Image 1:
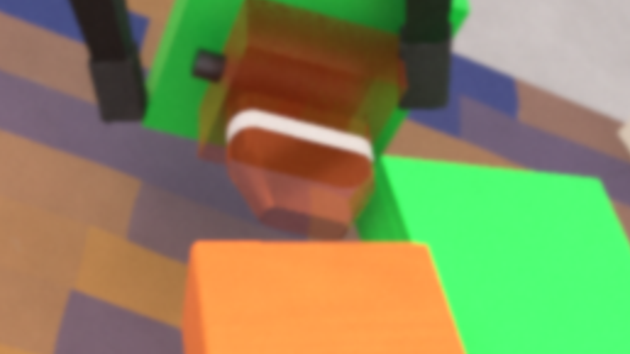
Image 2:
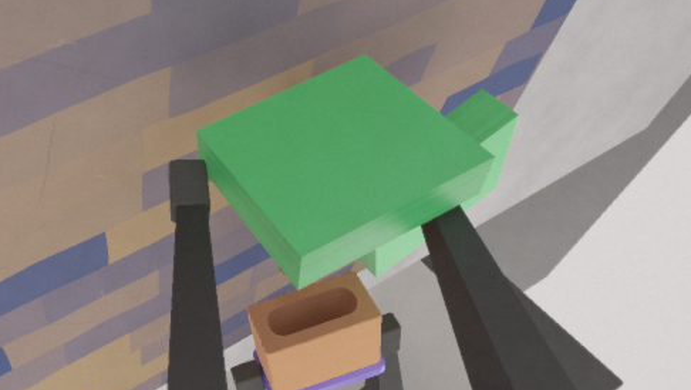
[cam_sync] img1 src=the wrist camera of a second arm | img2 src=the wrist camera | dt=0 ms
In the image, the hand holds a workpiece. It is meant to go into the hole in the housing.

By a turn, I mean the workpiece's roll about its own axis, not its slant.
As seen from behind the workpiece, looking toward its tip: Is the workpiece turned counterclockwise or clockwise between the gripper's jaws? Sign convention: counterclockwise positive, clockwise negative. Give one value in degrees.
25.8
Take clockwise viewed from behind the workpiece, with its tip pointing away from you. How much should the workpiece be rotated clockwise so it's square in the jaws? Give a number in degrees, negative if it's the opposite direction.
25.8
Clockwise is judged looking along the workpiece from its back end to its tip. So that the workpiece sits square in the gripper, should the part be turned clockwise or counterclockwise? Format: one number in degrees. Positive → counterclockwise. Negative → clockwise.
-25.8
